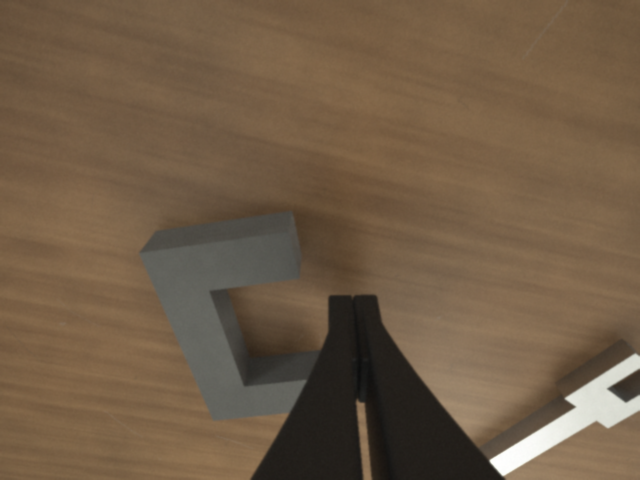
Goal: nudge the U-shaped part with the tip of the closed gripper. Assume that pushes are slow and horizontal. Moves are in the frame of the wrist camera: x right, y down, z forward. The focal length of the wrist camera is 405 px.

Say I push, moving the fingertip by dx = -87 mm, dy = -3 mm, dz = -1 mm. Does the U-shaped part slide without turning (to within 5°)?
No

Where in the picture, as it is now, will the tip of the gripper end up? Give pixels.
(112, 307)
